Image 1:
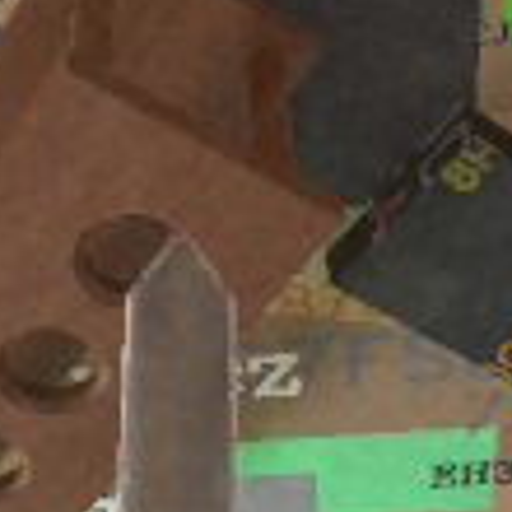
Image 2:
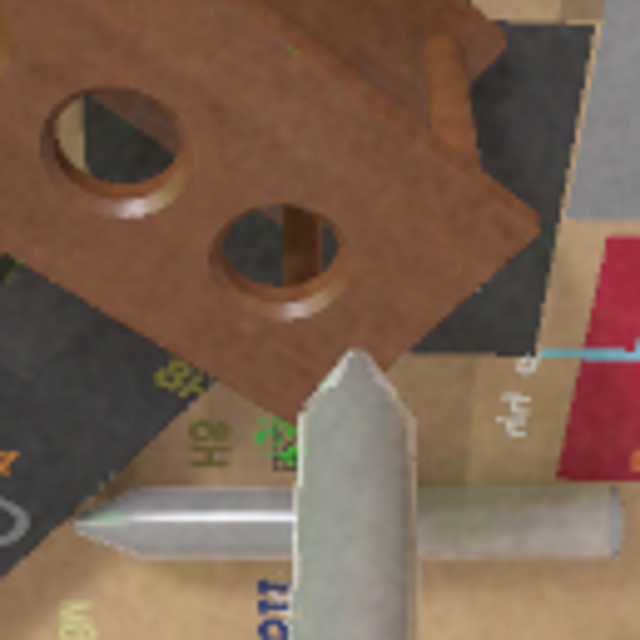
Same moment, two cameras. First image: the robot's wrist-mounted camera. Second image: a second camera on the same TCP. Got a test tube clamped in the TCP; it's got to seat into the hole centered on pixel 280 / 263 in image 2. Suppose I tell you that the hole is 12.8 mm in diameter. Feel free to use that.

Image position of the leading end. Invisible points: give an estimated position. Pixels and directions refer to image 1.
(181, 244)
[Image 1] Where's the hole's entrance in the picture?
(135, 262)
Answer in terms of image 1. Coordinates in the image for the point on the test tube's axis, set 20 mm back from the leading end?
(180, 368)
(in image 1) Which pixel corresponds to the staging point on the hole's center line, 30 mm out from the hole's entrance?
(129, 437)
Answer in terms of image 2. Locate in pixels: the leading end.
(357, 360)
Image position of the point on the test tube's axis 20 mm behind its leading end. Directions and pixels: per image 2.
(356, 491)
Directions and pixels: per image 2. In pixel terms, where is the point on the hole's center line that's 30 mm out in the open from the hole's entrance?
(280, 459)
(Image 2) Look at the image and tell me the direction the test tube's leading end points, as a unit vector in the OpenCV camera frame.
[0.00, -0.72, 0.69]
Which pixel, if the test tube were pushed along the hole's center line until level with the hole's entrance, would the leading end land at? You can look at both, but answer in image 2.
(355, 312)
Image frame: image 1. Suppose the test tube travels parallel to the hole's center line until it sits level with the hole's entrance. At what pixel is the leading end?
(181, 202)
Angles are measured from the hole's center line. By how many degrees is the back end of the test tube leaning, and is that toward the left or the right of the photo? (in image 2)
2°, toward the left.
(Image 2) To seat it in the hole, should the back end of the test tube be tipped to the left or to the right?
right
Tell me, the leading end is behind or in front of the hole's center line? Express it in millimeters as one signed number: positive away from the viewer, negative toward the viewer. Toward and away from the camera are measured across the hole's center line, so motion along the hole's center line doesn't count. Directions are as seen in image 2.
6.8
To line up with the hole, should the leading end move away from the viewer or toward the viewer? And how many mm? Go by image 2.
toward, 6.8 mm
